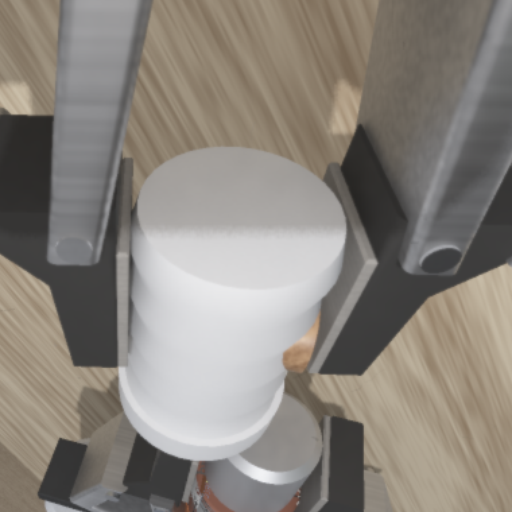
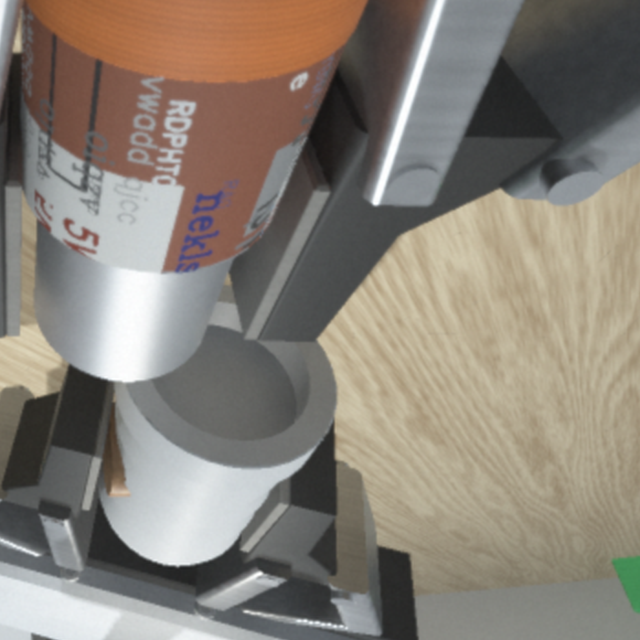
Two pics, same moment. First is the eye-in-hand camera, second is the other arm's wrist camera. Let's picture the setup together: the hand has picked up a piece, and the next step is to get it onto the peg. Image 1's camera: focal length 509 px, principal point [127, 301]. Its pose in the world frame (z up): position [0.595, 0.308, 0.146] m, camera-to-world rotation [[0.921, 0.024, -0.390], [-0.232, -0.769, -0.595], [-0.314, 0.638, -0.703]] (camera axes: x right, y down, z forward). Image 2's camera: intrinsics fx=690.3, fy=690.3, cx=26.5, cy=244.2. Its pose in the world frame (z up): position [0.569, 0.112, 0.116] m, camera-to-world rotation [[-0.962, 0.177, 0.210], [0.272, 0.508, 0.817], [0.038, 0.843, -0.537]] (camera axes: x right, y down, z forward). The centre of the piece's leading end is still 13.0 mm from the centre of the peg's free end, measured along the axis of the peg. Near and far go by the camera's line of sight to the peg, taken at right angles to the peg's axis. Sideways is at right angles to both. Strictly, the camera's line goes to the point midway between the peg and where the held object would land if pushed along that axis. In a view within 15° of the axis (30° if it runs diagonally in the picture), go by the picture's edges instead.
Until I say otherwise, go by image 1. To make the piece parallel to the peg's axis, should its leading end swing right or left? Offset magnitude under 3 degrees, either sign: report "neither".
neither

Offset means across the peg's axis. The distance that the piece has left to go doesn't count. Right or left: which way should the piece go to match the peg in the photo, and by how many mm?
Right, 18.8 mm

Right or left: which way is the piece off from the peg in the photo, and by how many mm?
Left, 18.8 mm

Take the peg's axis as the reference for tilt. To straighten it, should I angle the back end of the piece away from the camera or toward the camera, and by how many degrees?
Away from the camera, 2 degrees

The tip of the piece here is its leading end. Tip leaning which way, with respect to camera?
Away from the camera.
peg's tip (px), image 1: [270, 428]
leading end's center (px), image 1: [196, 385]
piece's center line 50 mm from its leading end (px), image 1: [237, 220]
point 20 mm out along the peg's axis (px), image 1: [292, 385]
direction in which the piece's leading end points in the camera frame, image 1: [-0.01, 0.61, 0.79]
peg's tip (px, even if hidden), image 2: [118, 312]
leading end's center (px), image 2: [227, 365]
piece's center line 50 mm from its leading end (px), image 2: [170, 490]
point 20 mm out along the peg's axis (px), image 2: [104, 378]
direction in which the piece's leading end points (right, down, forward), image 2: [0.03, -0.67, -0.74]
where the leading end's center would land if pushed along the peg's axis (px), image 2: [248, 320]
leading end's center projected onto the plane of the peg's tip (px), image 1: [190, 412]

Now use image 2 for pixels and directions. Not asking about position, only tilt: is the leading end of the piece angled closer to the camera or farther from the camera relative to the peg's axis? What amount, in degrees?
farther, 2 degrees

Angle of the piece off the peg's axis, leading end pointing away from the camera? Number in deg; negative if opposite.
2
